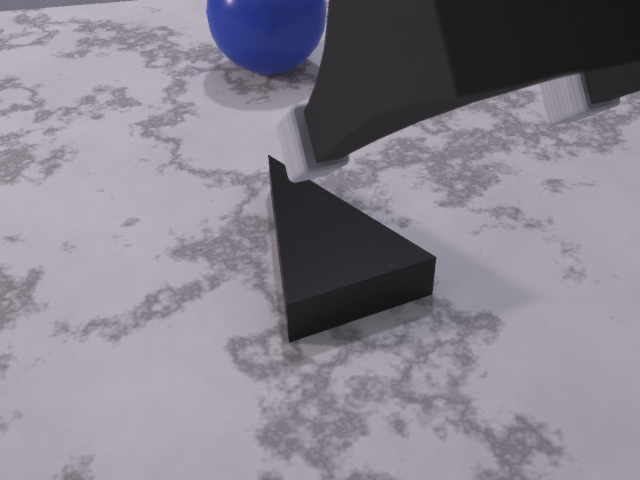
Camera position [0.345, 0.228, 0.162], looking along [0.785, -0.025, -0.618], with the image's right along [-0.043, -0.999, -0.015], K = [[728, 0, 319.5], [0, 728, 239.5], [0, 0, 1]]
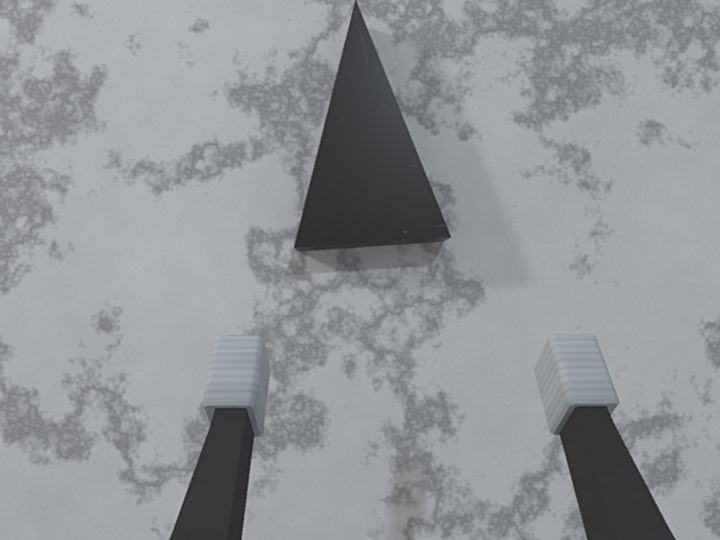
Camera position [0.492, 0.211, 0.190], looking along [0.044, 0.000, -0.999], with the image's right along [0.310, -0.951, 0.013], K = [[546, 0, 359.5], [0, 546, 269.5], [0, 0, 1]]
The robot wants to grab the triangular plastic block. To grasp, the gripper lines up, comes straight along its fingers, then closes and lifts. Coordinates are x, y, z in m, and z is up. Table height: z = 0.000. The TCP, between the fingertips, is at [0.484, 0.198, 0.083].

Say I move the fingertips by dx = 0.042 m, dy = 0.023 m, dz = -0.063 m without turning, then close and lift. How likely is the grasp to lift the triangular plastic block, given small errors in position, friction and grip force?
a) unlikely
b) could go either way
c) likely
b

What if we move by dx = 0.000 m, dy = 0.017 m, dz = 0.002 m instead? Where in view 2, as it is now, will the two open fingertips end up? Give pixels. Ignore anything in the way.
[179, 326] and [456, 325]

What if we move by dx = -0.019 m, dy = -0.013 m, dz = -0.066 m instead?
[320, 400] and [488, 399]

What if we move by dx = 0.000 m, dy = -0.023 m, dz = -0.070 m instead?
[368, 351] and [532, 350]

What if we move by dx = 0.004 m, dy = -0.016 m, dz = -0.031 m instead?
[351, 345] and [561, 345]
